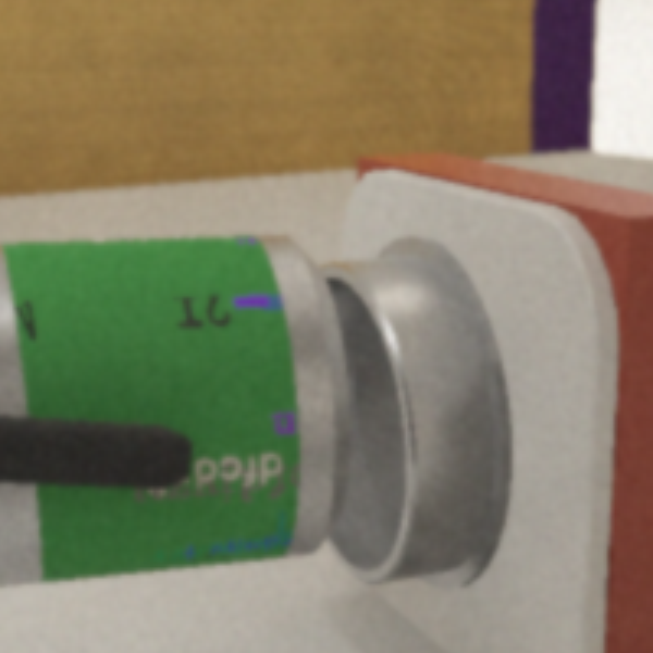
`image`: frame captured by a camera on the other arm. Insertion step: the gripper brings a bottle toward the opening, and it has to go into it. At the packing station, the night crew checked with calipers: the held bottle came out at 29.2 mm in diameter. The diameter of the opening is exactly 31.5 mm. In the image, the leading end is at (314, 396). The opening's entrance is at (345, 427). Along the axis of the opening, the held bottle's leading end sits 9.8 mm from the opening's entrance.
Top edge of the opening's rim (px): (324, 278)
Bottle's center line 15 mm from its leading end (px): (151, 408)
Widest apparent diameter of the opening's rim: 296 px
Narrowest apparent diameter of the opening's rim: 106 px
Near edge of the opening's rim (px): (403, 421)
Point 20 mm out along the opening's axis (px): (164, 451)
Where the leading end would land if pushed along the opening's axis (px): (409, 385)
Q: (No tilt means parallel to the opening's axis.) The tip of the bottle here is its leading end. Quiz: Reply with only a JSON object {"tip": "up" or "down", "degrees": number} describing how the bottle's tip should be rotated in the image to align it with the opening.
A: {"tip": "up", "degrees": 3}
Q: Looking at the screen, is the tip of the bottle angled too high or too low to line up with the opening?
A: Too low
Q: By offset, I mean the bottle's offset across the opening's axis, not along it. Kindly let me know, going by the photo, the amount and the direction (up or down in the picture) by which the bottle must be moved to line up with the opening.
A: Down, 3.4 mm
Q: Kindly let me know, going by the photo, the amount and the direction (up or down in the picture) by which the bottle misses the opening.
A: Up, 3.4 mm
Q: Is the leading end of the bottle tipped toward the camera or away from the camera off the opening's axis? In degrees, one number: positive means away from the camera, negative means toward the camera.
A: -7
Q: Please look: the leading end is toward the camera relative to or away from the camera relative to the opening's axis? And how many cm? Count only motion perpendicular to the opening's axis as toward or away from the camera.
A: 1.83 cm toward
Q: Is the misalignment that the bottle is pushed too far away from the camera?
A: No
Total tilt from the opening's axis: 7°
